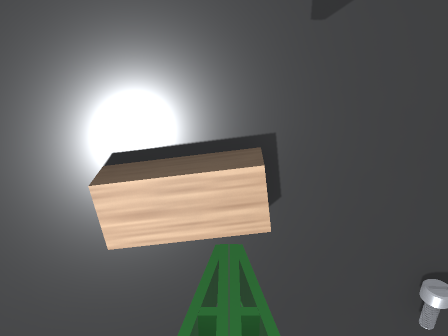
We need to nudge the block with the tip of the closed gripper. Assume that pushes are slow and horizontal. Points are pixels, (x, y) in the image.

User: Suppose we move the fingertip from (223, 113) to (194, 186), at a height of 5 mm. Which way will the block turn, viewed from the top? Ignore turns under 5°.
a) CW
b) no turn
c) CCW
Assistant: a
